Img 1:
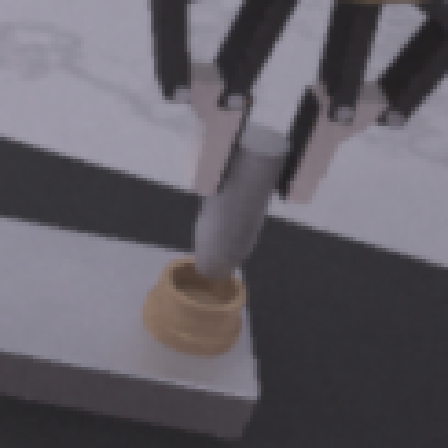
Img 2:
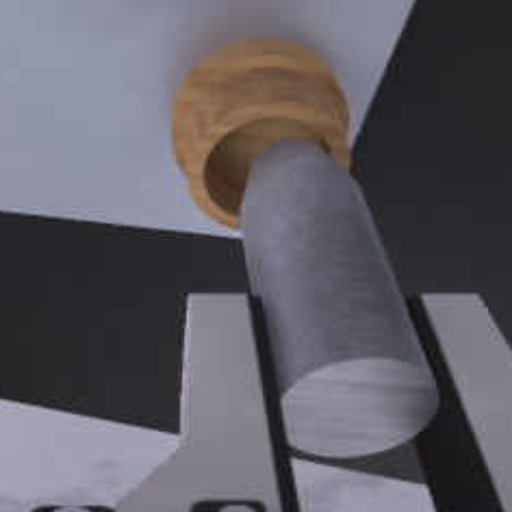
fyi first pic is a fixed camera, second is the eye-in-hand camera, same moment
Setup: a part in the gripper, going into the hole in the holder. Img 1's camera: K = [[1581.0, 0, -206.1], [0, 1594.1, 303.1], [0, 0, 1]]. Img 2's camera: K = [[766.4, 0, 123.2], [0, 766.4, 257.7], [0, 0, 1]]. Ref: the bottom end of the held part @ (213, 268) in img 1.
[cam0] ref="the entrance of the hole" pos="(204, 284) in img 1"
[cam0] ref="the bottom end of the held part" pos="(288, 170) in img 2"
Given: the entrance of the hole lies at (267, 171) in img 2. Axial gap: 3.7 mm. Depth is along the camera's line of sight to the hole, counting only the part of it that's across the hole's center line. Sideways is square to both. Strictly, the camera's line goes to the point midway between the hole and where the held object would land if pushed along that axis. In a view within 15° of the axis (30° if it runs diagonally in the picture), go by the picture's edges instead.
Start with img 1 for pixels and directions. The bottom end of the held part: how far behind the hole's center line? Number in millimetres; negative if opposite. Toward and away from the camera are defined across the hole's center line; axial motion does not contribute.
4
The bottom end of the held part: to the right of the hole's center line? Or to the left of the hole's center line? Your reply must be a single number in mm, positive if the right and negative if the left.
1
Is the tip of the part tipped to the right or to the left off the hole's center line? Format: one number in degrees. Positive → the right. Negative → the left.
1
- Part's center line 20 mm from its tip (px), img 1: (232, 214)
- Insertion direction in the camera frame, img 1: [-0.14, 0.78, 0.61]
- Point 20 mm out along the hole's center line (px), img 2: (286, 256)
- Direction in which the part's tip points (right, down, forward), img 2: [0.00, -0.67, 0.75]
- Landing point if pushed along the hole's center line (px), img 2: (285, 155)
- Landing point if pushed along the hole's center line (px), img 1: (209, 278)
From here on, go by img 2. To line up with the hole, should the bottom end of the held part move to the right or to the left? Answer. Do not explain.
Left
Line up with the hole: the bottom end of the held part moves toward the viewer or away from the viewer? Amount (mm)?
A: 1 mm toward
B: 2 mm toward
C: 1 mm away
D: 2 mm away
D
